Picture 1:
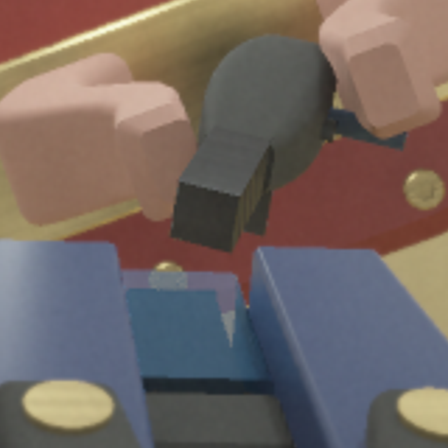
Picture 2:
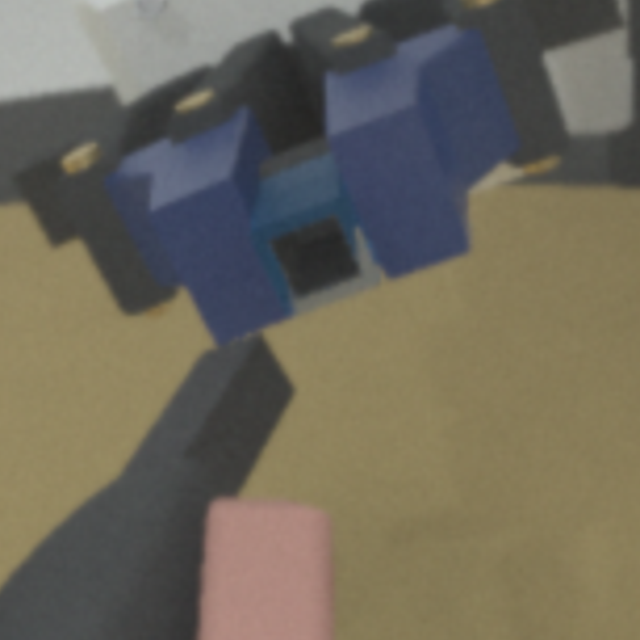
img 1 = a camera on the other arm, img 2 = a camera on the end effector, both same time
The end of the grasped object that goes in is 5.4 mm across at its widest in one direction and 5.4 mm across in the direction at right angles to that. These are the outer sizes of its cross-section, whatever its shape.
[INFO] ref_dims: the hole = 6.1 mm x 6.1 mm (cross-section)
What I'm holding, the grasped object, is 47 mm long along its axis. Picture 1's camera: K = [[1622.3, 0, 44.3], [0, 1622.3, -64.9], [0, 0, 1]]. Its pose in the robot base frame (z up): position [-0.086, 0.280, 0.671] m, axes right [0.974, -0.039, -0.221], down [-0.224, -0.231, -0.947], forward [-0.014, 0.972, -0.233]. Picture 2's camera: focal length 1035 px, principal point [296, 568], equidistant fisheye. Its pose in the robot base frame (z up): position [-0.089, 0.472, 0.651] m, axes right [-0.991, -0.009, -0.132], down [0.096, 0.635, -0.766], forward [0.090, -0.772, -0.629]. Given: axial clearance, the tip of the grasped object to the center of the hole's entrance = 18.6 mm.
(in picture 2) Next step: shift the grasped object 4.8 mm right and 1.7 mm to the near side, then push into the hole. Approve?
No. Tilt the grasped object's back end 18° right and 10° to the near side, pivoting on its tip. Roll it 5° clockwise, as seen from its back end. Then make that move, and push it straight in.
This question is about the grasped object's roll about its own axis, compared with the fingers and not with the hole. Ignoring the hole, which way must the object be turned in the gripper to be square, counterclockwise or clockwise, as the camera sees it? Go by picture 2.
It must be turned clockwise in the gripper.
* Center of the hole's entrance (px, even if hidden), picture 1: [169, 330]
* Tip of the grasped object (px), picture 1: [204, 217]
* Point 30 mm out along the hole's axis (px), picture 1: [130, 168]
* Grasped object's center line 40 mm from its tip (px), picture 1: [285, 79]
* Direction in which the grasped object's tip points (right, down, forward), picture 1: [-0.31, 0.20, -0.93]
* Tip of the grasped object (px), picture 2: [250, 368]
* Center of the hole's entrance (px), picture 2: [315, 258]
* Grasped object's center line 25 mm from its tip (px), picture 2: [99, 618]
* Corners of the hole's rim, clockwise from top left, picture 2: [270, 241], [334, 216], [360, 275], [297, 299]
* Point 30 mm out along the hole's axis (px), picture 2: [318, 432]
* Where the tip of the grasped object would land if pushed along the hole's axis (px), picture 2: [261, 273]
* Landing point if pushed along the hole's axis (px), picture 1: [240, 324]
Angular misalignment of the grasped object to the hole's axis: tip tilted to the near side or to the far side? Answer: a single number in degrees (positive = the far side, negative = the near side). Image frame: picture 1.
-8
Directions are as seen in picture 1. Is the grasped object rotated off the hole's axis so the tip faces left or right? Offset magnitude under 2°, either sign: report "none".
Left
